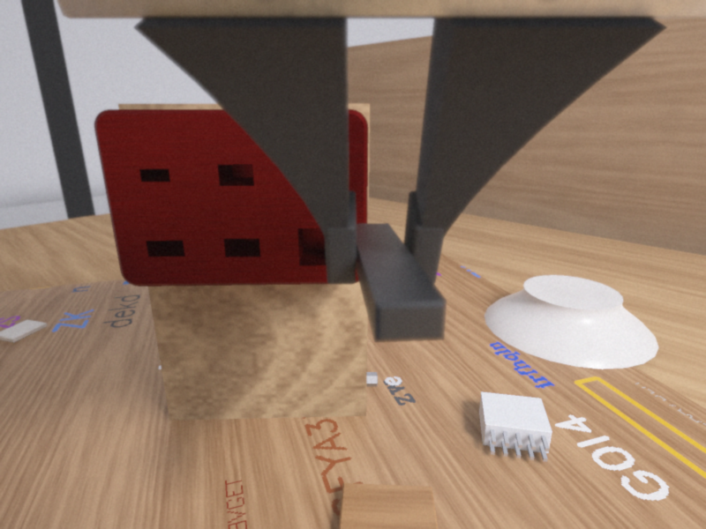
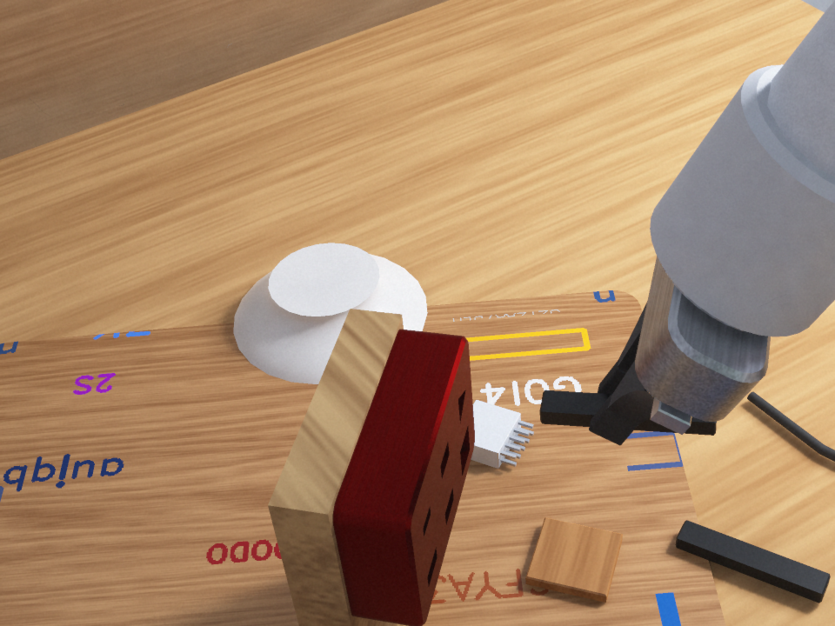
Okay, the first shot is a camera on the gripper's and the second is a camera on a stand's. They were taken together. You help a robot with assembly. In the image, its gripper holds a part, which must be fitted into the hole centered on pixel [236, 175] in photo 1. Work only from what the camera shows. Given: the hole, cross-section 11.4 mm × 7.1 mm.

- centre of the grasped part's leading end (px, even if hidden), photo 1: (368, 234)
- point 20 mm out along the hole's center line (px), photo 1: (220, 184)
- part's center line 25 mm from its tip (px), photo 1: (380, 257)
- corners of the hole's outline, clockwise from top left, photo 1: (217, 164), (252, 164), (254, 185), (219, 186)
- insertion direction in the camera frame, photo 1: [-0.03, -0.33, 0.94]
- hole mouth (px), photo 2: (444, 460)
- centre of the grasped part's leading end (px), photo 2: (541, 406)
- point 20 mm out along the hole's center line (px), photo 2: (502, 468)
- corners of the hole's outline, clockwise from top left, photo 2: (448, 440), (449, 454), (441, 479), (440, 466)
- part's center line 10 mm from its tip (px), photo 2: (568, 408)
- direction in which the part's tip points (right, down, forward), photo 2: [-0.97, -0.05, 0.23]
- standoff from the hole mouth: 26 mm
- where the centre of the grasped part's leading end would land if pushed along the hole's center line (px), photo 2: (472, 398)
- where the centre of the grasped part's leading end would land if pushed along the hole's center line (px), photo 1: (363, 214)
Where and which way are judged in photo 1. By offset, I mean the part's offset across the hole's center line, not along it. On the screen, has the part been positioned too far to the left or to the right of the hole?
It has been positioned too far to the right.
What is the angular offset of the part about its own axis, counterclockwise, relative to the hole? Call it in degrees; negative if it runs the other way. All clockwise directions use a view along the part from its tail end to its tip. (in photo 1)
0
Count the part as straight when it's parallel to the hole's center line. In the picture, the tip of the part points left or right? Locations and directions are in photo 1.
left
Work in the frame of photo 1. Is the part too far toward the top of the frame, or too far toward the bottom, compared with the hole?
Too far toward the bottom
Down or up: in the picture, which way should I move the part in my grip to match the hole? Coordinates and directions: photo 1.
up
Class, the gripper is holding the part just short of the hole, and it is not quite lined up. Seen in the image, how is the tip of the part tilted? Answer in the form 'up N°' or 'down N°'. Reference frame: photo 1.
down 3°
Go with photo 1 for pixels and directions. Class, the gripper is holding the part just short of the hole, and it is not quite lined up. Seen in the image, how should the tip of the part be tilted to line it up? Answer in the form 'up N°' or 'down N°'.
up 3°
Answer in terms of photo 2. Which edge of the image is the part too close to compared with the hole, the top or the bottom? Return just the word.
top
